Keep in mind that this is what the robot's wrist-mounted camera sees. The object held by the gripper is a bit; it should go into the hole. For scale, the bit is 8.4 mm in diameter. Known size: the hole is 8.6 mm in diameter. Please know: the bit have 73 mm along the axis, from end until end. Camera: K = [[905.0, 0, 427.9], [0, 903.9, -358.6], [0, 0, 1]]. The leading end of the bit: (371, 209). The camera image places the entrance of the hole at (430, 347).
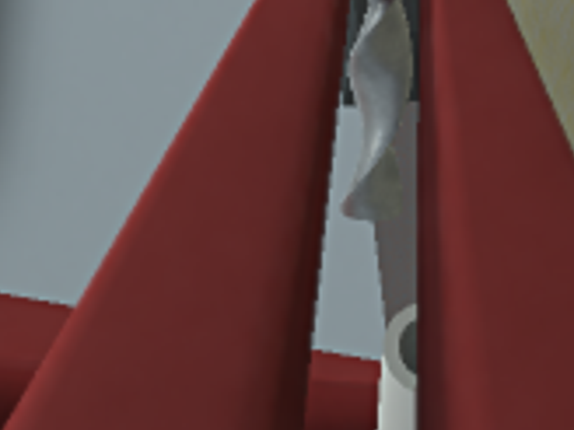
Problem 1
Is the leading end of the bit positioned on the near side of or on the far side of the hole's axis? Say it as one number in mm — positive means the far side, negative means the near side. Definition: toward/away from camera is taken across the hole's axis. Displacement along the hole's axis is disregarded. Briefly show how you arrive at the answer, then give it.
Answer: Leading end at (371, 209), hole at (430, 347)
Gap along the axis ≈ 18.7 mm
Pushed straight in, it lands at (364, 322)
Its miss has a component of 18.2 px to the far side
Scale that way ≈ 7.13 px/mm
Offset = 18.2 / 7.13 = 2.6 mm
=> 2.6
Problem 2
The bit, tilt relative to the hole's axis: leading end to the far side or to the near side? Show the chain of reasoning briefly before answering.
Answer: If it were straight, the bit would be seen about 45° from end-on
It's seen about 48° from end-on
Its rear end leans 48 - 45 = 3° to the far side, so its leading end points to the near side
=> near side
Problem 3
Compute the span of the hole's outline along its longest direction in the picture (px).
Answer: 65
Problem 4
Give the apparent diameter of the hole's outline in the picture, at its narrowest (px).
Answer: 61
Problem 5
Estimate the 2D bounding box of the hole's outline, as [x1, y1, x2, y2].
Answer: [398, 316, 462, 379]
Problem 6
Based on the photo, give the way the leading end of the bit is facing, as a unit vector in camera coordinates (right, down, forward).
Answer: [-0.06, 0.98, 0.17]
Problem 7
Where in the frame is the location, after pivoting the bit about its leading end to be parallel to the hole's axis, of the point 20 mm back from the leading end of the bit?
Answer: (379, 80)
